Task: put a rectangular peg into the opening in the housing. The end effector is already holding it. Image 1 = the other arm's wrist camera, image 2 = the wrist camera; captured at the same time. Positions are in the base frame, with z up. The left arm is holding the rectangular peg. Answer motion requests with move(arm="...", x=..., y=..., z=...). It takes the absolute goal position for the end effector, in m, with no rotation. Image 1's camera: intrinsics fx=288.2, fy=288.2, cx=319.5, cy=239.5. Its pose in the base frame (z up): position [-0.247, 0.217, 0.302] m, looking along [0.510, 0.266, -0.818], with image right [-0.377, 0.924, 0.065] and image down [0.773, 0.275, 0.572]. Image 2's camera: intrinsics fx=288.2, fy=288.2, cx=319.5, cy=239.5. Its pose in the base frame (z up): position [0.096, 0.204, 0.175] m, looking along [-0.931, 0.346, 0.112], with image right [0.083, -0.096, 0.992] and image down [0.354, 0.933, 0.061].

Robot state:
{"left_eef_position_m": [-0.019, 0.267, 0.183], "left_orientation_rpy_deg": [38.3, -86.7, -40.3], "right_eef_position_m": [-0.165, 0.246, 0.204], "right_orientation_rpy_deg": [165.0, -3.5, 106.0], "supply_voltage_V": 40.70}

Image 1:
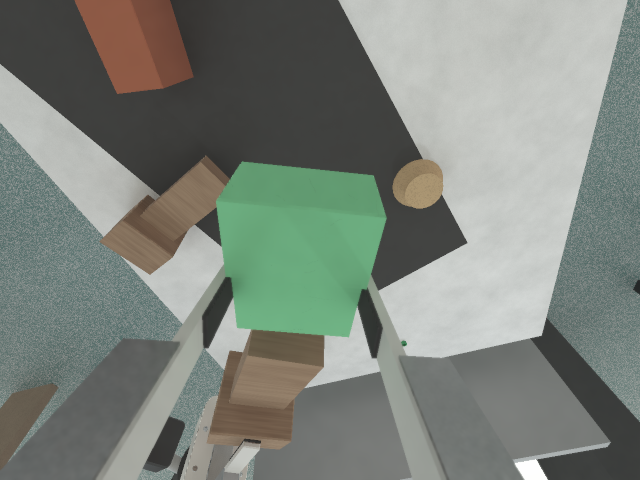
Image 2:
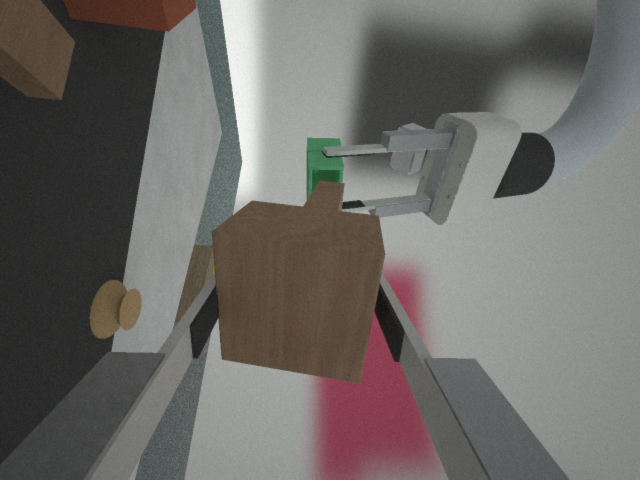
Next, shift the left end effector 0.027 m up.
move(arm="left", x=-0.019, y=0.267, z=0.210)
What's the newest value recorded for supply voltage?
40.70 V
